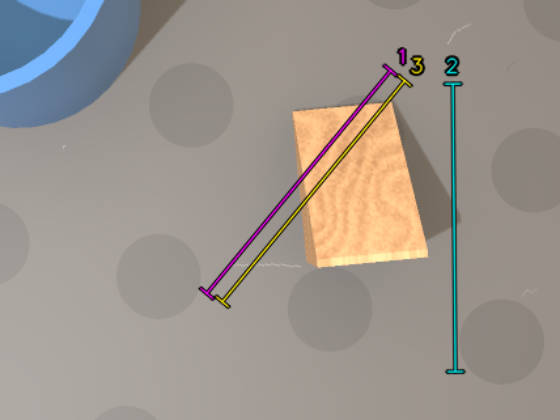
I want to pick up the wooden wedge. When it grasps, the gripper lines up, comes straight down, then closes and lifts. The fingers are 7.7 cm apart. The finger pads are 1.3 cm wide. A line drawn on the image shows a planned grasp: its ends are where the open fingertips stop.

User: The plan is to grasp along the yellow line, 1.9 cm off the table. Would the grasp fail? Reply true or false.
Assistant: true
